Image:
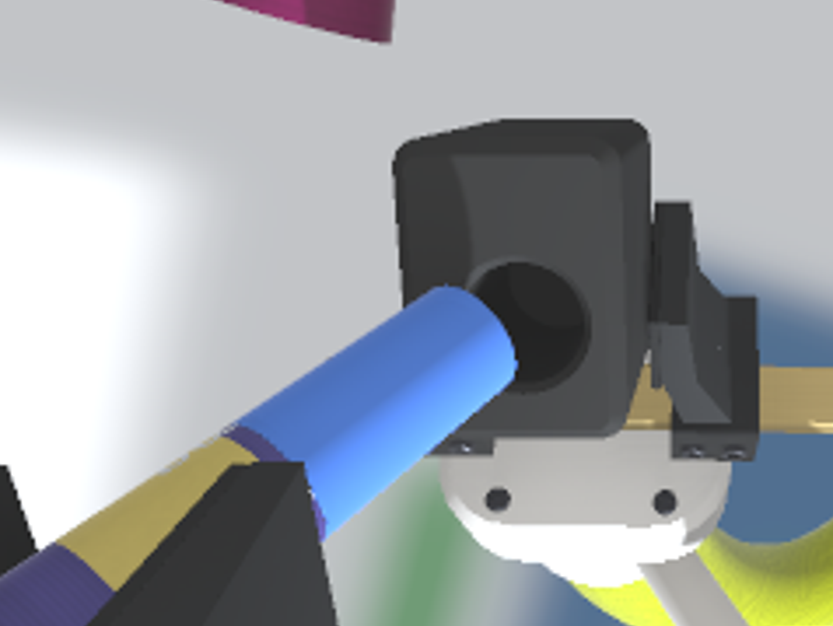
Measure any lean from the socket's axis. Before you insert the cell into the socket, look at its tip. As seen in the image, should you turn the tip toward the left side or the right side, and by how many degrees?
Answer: The left side, 29 degrees

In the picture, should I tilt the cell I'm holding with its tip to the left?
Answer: Yes

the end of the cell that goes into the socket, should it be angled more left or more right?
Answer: left

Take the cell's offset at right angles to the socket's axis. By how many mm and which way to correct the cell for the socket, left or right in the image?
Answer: 4 mm right

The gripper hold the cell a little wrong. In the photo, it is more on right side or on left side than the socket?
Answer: Left side

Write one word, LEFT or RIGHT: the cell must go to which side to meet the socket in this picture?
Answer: RIGHT

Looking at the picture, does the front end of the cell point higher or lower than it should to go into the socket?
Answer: higher
